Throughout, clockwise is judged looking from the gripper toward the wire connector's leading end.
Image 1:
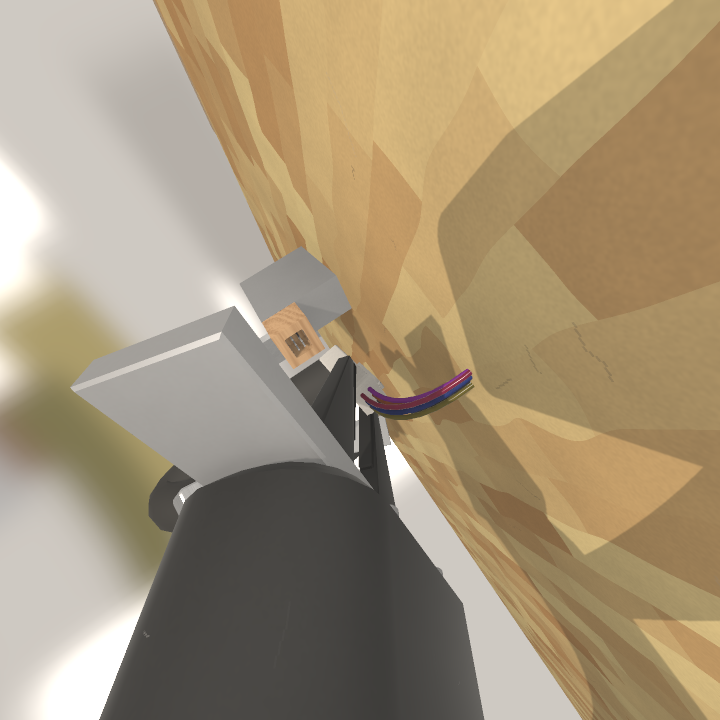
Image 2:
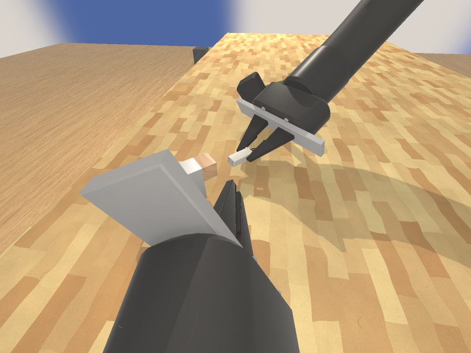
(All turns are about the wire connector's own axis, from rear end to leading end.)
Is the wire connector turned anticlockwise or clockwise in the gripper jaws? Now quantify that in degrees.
anticlockwise, 7°
